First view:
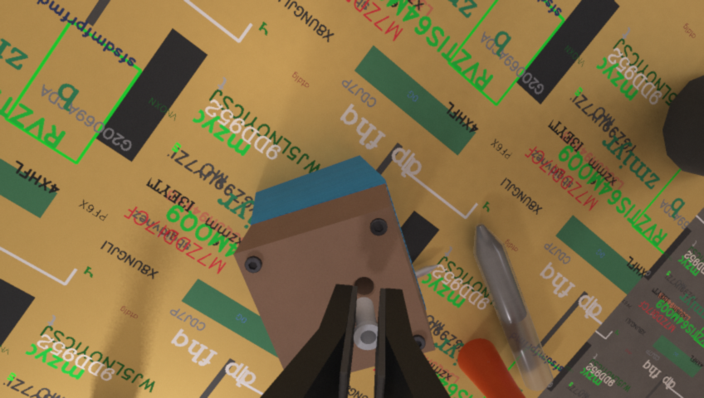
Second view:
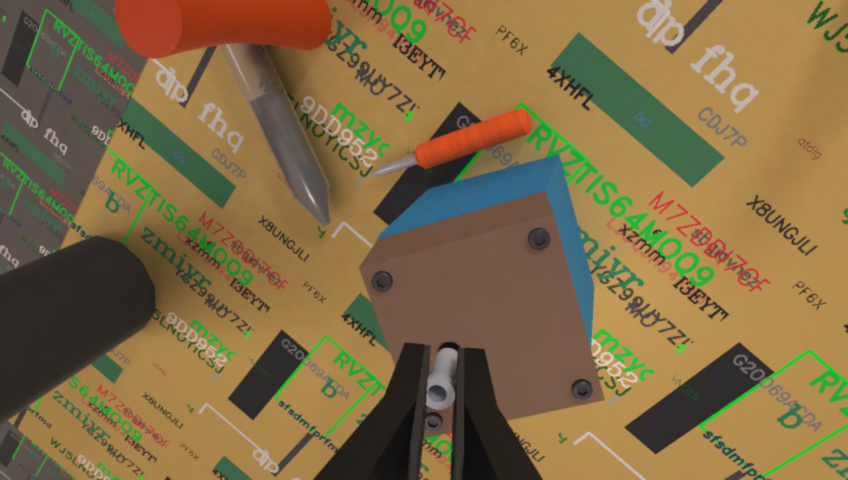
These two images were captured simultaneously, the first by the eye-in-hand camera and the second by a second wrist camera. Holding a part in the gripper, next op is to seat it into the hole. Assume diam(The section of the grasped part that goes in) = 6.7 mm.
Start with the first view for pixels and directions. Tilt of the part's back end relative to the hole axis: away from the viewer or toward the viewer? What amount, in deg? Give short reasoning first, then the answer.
Tip at (363, 305)
10 mm back along its center line: (366, 322)
If it were straight, that would be at (363, 321)
The difference has a component of 0.2 px away from the viewer
At about 2.75 px/mm, that's 0.2 / 2.75 = 0.1 mm
Its back end leans asin(0.1 / 10) = 1° that way, so its tip points toward the viewer
So: 1 degree away

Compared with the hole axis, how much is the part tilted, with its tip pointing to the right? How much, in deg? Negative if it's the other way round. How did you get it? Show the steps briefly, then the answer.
Tip at (363, 305)
10 mm back along its center line: (366, 322)
If it were straight, that would be at (363, 321)
The difference has a component of 2.4 px to the right
At about 3.14 px/mm, that's 2.4 / 3.14 = 0.8 mm
Its back end leans asin(0.8 / 10) = 5° that way, so its tip points to the left
So: -5

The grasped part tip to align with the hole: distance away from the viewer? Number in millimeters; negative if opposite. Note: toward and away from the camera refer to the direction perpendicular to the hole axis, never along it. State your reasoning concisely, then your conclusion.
The first view: tip at (363, 305), hole at (364, 286)
The second view: tip at (448, 358), hole at (449, 353)
Let g be the gap along the axis, d the offset away from the first view's camera, and s the offset to the right in the first view
s ≈ -0.3 mm
In the first view it looks 6.3 mm out along the axis: 0.47 g + 0.89 d = 6.3
In the second view it looks 1.4 mm out along the axis: 0.47 g - 0.87 d + 0.13 s = 1.4
Solving: g = 8.2 mm, d = 2.8 mm
So: -2.8
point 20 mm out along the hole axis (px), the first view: (364, 316)
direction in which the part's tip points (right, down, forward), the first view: [-0.06, -0.31, 0.95]
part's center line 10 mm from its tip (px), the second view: (442, 376)
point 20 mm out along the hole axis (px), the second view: (443, 390)
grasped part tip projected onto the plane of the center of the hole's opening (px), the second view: (450, 345)
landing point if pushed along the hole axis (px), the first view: (363, 293)

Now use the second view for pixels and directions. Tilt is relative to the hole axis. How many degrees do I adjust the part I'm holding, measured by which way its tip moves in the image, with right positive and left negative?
-4°

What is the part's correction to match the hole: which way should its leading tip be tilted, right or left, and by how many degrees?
Left, 4 degrees
